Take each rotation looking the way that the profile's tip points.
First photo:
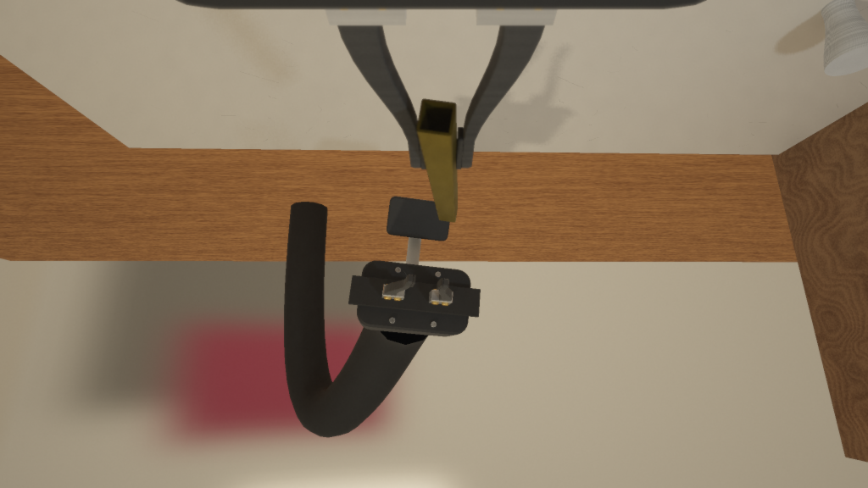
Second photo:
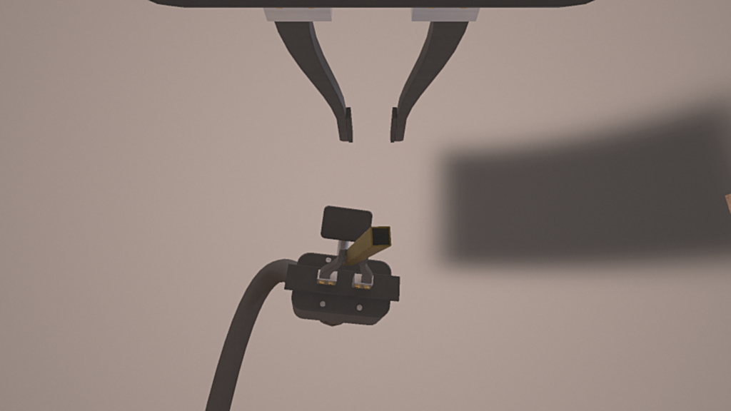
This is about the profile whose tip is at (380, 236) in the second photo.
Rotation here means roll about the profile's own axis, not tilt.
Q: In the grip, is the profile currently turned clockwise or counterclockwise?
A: clockwise
